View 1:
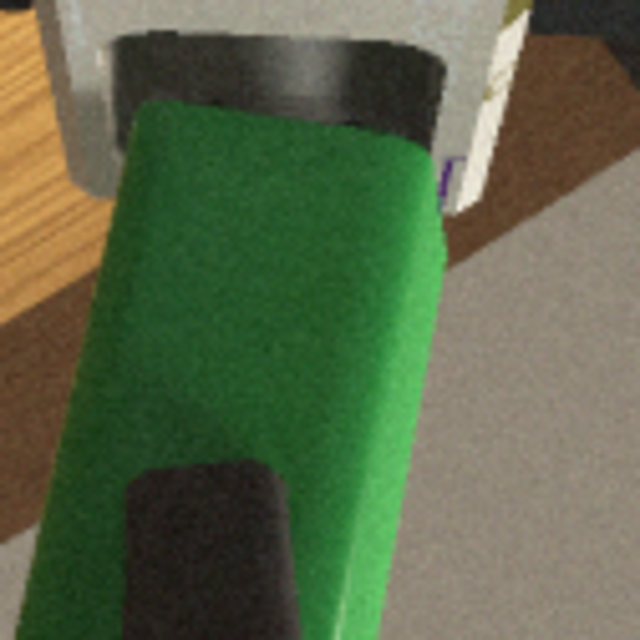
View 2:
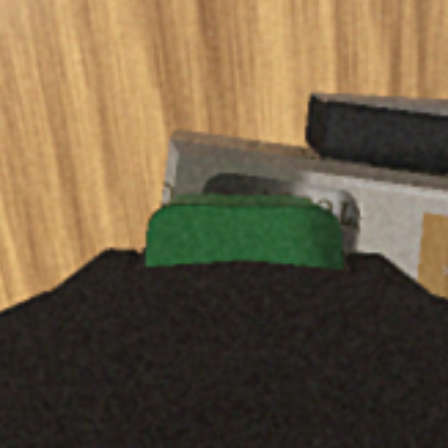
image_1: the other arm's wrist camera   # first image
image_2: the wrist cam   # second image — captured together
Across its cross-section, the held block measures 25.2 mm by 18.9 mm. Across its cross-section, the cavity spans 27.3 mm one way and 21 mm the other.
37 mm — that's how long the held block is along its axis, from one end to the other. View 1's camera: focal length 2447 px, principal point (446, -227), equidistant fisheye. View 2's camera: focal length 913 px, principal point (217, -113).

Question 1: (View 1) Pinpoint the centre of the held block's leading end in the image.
(298, 185)
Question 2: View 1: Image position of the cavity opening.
(271, 117)
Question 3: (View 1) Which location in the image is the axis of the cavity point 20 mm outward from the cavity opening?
(259, 420)
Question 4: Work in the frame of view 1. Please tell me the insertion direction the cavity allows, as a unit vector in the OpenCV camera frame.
[0.01, -0.88, 0.48]
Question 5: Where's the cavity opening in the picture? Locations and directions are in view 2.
(275, 244)
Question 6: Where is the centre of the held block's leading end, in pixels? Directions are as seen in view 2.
(238, 254)
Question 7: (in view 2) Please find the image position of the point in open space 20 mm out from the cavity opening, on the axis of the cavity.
(280, 278)
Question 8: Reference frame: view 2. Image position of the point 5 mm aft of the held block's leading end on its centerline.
(239, 257)
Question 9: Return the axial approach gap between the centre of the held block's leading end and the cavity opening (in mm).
2 mm
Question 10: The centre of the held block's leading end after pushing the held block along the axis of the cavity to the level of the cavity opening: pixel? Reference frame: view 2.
(238, 251)
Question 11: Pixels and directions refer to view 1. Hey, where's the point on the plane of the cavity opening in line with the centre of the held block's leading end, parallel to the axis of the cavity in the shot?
(300, 150)
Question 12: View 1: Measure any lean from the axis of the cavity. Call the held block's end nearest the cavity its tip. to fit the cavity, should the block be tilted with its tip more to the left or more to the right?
left
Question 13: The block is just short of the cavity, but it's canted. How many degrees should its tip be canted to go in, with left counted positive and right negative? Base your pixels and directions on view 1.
+9°
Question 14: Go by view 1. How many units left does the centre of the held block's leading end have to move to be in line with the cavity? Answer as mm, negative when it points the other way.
+2
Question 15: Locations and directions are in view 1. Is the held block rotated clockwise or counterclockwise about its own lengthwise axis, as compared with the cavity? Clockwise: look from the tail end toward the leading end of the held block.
counterclockwise
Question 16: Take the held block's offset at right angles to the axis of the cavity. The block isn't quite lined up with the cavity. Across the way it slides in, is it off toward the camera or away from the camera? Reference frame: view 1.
away
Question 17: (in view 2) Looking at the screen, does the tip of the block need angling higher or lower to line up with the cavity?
Higher
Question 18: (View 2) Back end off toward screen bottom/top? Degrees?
Toward screen top, 9°
